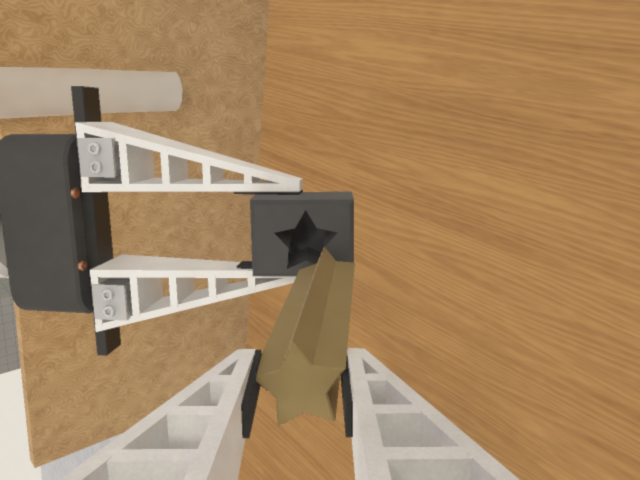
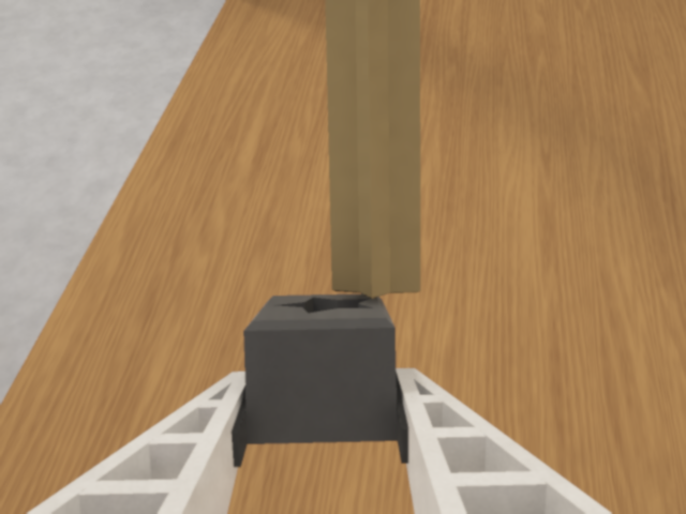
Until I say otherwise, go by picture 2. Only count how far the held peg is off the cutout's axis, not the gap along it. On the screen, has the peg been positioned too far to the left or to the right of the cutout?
It has been positioned too far to the right.
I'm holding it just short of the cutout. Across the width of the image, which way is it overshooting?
To the right.
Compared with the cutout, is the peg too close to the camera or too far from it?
Too far
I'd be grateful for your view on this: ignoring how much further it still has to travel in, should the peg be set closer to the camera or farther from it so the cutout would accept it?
closer
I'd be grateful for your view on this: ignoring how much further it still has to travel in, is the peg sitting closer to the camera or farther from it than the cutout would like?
farther
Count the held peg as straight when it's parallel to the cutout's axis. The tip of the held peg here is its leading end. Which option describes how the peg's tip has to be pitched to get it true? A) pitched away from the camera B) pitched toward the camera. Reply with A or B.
B
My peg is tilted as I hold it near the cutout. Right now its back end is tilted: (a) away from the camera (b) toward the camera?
b
